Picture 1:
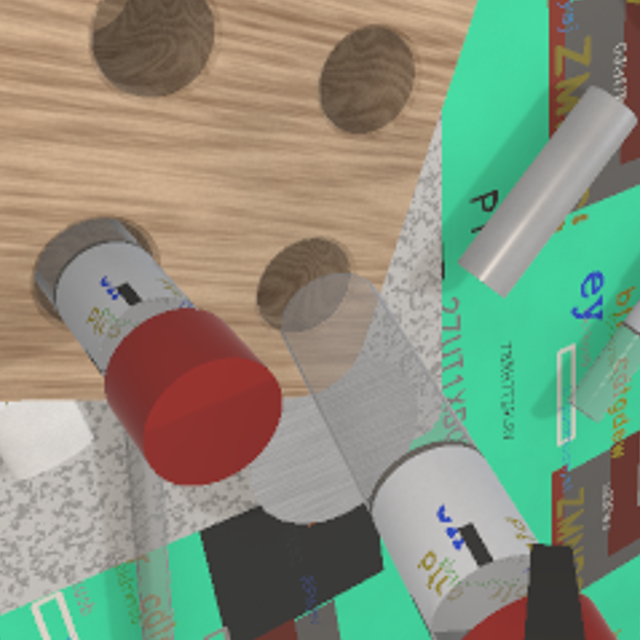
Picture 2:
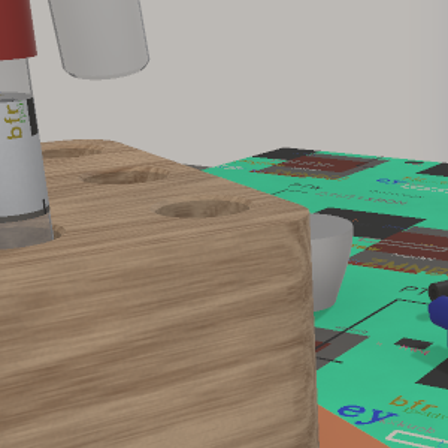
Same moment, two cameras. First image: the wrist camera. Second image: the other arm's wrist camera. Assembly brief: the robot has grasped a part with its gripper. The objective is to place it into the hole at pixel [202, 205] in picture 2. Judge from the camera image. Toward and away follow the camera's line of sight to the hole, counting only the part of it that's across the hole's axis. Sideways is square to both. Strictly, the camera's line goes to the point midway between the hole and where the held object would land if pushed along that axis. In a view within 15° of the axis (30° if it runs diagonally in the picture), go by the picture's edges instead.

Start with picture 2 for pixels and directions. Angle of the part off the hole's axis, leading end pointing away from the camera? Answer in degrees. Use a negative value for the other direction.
+11
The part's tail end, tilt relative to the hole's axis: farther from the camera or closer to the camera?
Closer
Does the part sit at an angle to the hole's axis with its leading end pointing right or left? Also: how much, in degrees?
Right, 4 deg
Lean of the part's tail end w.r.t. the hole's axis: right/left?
Left
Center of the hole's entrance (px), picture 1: (307, 288)
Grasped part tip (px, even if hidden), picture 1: (329, 313)
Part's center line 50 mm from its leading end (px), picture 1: (456, 536)
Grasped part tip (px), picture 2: (107, 67)
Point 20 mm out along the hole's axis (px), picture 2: (193, 107)
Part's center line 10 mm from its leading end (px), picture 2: (97, 14)
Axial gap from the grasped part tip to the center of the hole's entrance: 28 mm
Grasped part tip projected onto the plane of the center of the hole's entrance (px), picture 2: (123, 207)
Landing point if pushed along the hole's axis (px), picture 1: (253, 242)
